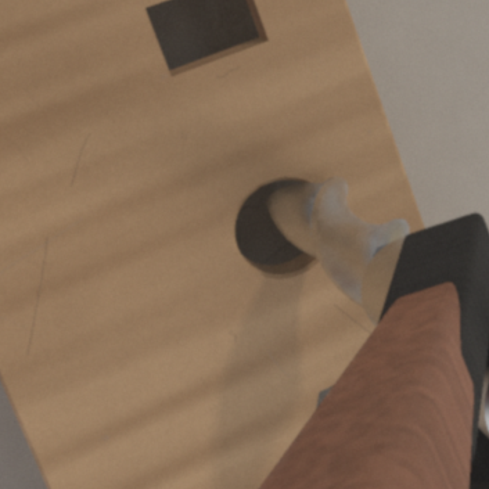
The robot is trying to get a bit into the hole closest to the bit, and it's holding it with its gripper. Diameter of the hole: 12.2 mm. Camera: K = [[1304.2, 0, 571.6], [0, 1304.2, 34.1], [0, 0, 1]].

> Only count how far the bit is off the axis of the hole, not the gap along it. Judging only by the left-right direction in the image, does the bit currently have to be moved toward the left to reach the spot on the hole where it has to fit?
Yes
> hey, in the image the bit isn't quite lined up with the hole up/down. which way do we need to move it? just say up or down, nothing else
down
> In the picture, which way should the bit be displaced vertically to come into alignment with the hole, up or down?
Down
